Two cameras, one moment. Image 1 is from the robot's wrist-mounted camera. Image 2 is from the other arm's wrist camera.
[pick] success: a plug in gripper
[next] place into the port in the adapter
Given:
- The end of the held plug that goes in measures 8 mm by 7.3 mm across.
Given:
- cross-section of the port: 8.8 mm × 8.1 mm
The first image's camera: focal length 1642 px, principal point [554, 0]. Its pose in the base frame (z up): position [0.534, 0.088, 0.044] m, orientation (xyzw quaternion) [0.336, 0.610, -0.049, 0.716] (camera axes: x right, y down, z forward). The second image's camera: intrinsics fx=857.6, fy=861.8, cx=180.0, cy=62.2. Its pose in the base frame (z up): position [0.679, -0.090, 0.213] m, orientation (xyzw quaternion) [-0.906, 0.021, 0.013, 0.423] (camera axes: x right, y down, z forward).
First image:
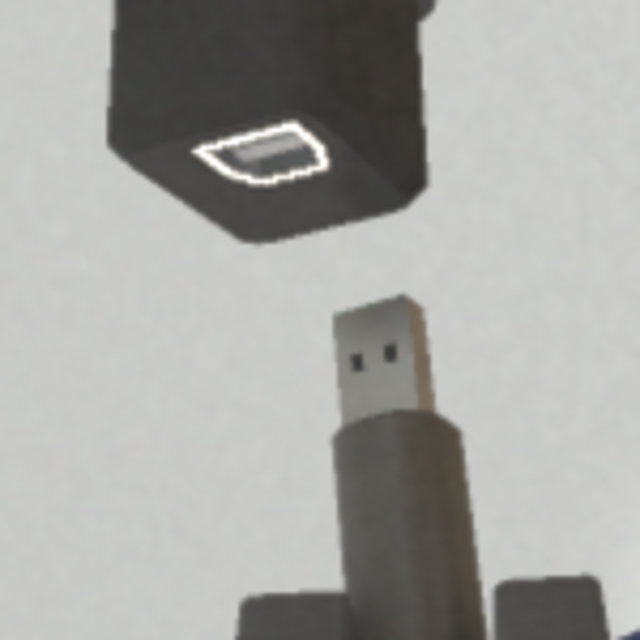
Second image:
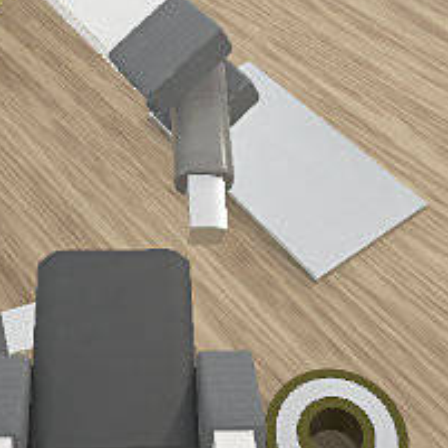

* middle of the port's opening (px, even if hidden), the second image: [86, 274]
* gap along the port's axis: 7.3 mm
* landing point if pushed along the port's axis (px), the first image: [381, 245]

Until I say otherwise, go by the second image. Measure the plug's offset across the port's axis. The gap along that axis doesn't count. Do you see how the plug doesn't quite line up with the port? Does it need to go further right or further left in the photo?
It needs to go further left.

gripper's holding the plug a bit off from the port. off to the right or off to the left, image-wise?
to the right
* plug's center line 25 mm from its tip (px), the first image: [411, 569]
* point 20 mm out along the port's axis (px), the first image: [269, 371]
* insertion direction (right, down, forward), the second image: [0.04, 0.82, -0.58]
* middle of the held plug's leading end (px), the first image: [384, 313]
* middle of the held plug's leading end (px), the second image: [207, 236]
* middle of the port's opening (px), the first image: [269, 156]
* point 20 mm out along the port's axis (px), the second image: [89, 180]
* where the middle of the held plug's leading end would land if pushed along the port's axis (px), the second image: [209, 272]

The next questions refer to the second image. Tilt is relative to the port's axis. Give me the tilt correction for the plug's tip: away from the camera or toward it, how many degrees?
Away from the camera, 4°

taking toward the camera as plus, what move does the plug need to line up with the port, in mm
+0.9 mm

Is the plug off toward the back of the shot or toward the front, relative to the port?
Toward the back
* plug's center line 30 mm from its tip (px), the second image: [199, 112]
